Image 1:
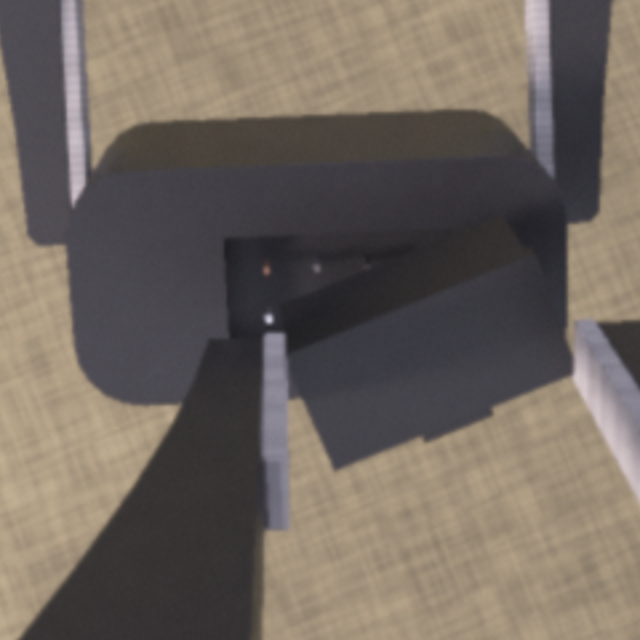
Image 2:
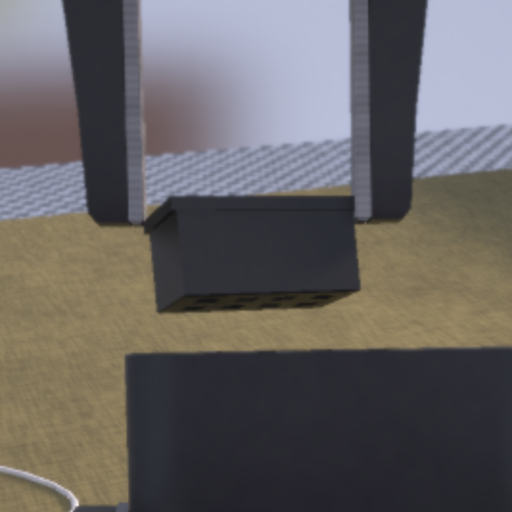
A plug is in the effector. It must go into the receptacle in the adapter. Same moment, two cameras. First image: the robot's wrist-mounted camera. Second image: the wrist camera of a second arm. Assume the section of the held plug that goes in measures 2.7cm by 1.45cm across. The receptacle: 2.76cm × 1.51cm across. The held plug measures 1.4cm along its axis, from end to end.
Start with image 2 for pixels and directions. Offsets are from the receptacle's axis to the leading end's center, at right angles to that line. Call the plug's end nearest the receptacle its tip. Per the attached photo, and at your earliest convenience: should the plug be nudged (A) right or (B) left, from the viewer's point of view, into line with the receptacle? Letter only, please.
A
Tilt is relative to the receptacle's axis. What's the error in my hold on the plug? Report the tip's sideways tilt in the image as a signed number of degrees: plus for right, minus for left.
5°
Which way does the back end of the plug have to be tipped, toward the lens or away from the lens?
Toward the lens
